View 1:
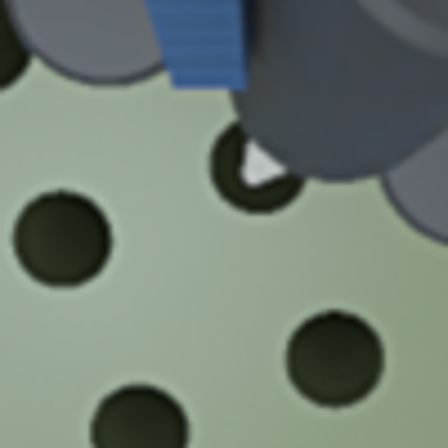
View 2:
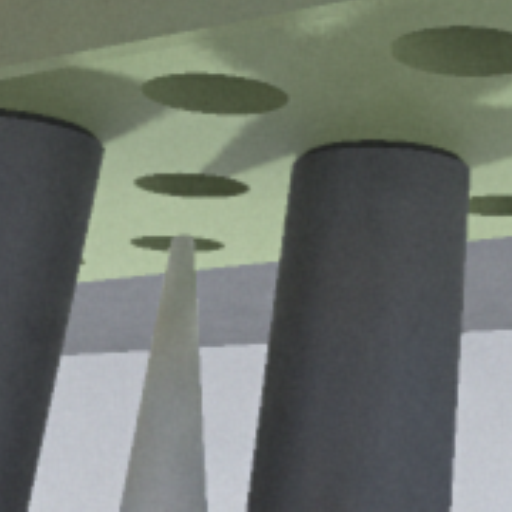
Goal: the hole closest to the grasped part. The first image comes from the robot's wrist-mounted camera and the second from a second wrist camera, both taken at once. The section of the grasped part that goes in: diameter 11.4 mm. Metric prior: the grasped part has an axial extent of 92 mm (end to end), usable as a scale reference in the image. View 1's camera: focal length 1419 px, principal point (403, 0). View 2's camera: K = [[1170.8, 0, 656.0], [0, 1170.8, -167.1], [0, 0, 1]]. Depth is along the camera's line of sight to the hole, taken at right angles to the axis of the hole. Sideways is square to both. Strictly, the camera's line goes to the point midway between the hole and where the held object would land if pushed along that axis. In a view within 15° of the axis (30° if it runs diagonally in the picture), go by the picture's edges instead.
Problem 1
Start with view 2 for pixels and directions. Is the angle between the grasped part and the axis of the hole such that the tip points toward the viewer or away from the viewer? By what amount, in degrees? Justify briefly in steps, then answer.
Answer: If it were straight, the grasped part would be seen about 80° from end-on
It's seen about 57° from end-on
Its rear end leans 80 - 57 = 23° toward the viewer, so its tip points away from the viewer
Final answer: 23° away
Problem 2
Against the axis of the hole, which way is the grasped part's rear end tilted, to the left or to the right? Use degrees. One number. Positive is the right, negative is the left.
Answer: 5
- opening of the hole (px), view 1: (259, 165)
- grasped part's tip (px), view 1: (253, 173)
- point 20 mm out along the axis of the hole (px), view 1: (239, 199)
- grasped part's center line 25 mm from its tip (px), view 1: (288, 131)
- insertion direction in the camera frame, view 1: [0.00, -0.06, 1.00]
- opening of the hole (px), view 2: (192, 186)
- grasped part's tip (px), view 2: (182, 240)
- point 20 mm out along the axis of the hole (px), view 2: (158, 385)
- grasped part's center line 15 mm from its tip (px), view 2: (172, 375)
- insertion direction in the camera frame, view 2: [-0.02, -0.87, 0.49]
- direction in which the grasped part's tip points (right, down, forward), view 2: [-0.24, -0.62, 0.75]
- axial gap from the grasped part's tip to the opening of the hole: 5.8 mm
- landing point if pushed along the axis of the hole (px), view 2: (192, 185)
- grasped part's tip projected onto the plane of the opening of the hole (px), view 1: (259, 164)
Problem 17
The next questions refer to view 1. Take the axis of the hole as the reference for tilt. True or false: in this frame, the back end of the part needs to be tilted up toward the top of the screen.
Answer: False
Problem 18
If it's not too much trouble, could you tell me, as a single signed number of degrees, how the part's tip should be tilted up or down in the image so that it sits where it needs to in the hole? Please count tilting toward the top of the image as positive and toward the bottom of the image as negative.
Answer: +19°
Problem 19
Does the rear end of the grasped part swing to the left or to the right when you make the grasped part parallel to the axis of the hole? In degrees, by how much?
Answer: 13° left
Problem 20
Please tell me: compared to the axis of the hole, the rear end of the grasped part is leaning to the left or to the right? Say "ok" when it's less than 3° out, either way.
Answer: right
